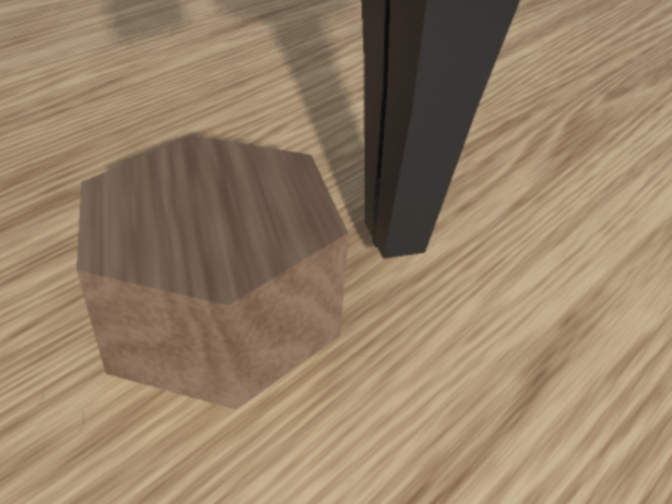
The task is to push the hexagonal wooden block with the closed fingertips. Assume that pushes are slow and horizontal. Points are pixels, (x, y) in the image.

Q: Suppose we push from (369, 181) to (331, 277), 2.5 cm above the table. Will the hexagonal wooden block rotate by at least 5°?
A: Yes
